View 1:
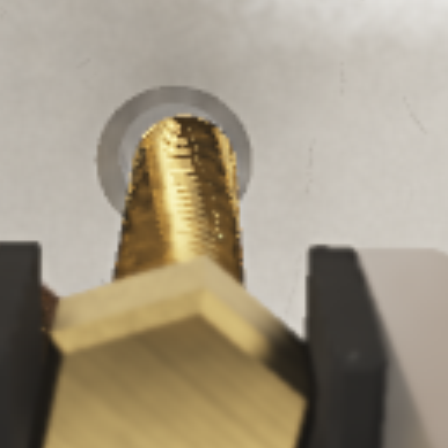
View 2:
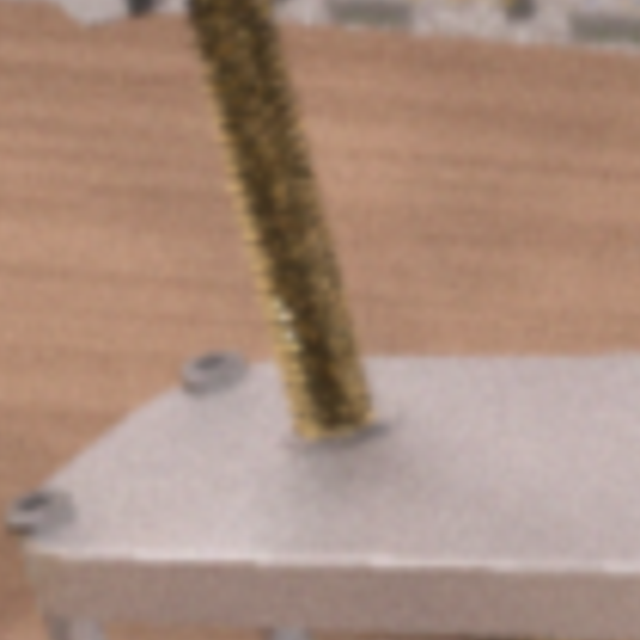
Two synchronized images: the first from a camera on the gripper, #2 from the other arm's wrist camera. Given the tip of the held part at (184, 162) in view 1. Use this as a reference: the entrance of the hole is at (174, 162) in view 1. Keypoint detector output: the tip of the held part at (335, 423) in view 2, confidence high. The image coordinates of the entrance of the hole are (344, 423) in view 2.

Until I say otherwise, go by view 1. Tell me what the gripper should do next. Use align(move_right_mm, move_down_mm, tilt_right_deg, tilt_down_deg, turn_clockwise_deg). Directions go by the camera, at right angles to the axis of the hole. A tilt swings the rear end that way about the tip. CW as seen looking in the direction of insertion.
align(-0.8, 0.0, 0, -1, 0)
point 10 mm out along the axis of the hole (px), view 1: (172, 194)
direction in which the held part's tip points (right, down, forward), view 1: [0.01, -0.28, 0.96]
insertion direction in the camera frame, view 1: [0.00, -0.26, 0.96]
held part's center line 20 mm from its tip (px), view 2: (281, 213)
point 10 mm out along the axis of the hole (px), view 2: (317, 320)
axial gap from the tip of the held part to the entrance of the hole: 0.2 mm
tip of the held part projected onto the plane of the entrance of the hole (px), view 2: (336, 425)
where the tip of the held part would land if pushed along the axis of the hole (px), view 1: (184, 161)

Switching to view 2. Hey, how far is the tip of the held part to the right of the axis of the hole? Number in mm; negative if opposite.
-0.8
